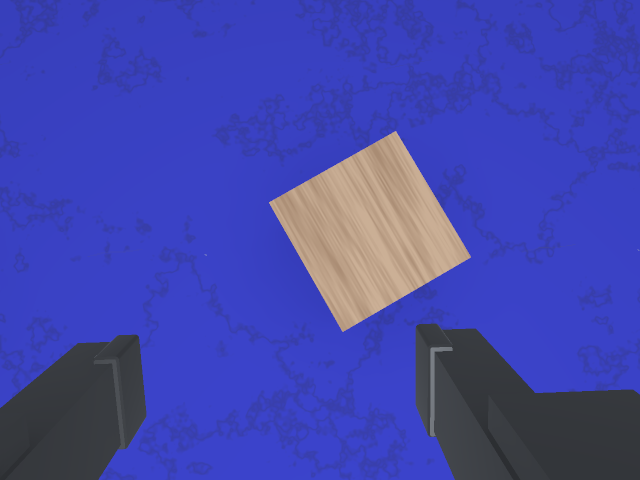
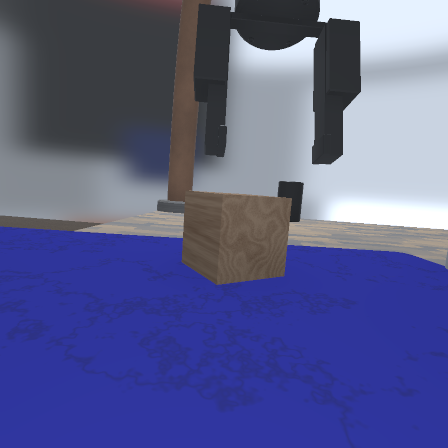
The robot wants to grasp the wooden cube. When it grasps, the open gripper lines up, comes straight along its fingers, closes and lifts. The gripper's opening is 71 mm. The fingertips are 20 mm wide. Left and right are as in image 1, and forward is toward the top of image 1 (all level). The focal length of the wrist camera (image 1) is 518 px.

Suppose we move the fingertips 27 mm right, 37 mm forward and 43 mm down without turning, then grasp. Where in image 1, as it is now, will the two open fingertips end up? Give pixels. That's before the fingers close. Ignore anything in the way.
(265, 247) and (467, 240)

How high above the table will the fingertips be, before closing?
35 mm

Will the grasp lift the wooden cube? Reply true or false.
true

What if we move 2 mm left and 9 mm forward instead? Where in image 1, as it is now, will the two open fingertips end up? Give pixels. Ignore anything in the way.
(137, 341) and (408, 332)

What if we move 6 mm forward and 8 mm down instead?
(154, 347) and (409, 338)
